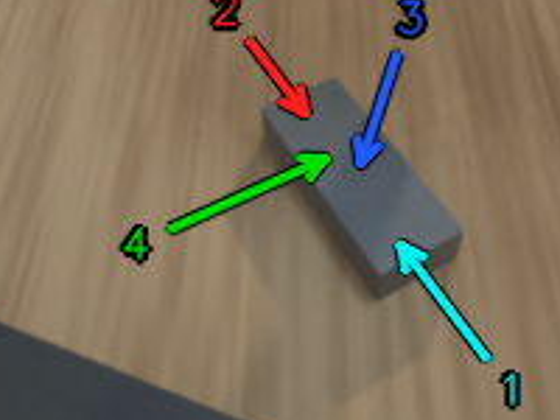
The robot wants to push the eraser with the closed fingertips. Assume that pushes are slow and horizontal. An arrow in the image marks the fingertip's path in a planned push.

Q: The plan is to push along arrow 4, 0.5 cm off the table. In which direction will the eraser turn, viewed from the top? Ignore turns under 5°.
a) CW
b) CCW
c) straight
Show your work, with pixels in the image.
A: The push goes from [171, 228] to [325, 158].
In the image, it goes mostly right.
The center of mass is at [354, 180].
The push's line passes above the center of mass.
Pushing right, above the center of mass, turns it clockwise.
Answer: a
